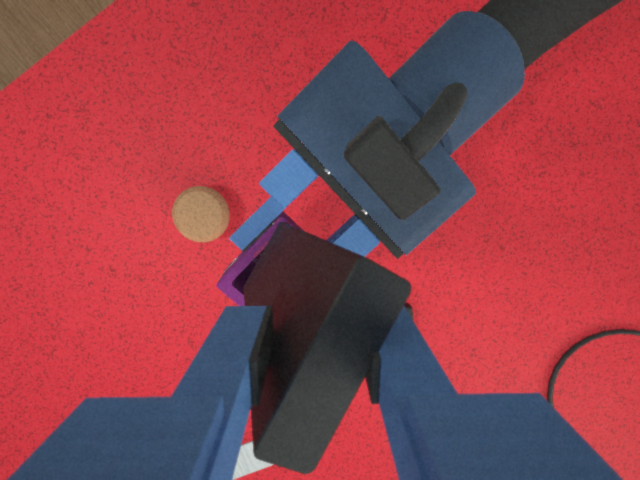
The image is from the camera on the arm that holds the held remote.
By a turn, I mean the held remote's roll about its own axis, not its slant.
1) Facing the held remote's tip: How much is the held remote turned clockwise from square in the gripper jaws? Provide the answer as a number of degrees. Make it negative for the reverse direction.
-29.9

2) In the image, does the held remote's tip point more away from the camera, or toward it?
away

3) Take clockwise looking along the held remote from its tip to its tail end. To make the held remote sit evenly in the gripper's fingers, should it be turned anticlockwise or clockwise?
clockwise
